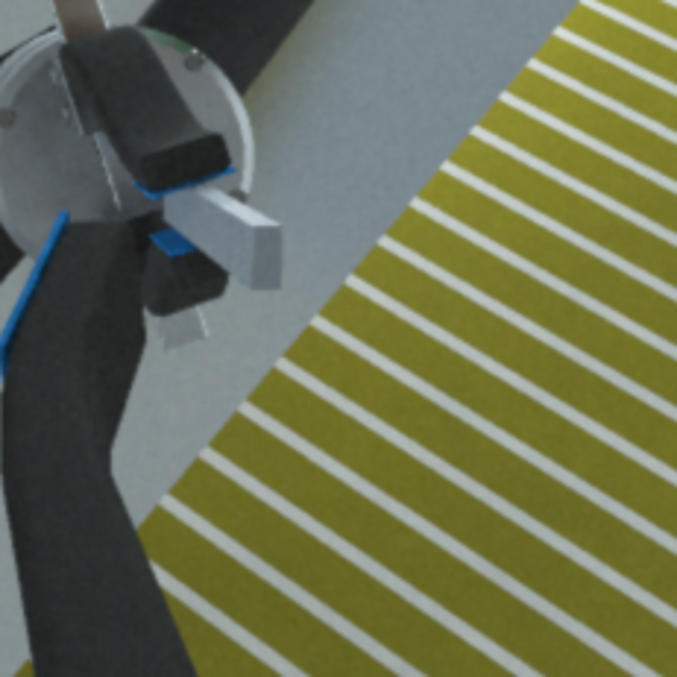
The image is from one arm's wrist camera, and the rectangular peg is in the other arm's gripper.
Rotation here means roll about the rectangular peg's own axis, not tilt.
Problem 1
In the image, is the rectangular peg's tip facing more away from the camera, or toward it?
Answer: toward
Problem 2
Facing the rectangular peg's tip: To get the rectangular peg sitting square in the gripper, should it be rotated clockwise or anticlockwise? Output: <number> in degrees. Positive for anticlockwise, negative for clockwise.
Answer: 19.1
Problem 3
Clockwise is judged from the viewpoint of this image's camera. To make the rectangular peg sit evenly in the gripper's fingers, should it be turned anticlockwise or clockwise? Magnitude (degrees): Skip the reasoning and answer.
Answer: anticlockwise, 19.1°
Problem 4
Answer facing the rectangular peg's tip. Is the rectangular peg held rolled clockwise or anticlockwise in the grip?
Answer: clockwise
